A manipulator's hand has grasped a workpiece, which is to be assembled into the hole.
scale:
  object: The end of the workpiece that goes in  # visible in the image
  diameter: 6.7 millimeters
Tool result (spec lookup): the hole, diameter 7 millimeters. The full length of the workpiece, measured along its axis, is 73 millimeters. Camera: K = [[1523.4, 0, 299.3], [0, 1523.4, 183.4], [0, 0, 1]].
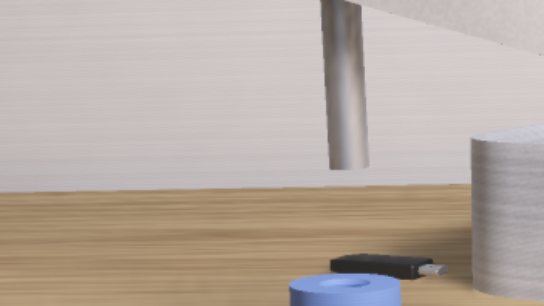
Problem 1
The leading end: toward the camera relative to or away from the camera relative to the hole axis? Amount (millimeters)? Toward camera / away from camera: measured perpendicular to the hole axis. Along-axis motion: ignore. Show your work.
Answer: Leading end at (349, 167), hole at (344, 283)
Gap along the axis ≈ 19.0 mm
Pushed straight in, it lands at (352, 279)
Its miss has a component of 3.3 px away from the camera
Scale that way ≈ 1.07 px/mm
Offset = 3.3 / 1.07 = 3.1 mm
Answer: Away, 3.1 mm

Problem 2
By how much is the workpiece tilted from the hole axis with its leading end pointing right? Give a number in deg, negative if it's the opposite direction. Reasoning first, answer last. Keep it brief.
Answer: Leading end at (349, 167)
20 mm back along its center line: (343, 47)
If it were straight, that would be at (346, 47)
The difference has a component of 3.5 px left
At about 6.04 px/mm, that's 3.5 / 6.04 = 0.6 mm
Its upper end leans asin(0.6 / 20) = 2° that way, so its leading end points right
Answer: 2
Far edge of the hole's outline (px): (344, 279)
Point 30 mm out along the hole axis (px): (340, 103)
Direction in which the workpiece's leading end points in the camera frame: [0.06, 0.99, 0.13]
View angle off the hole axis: 80°
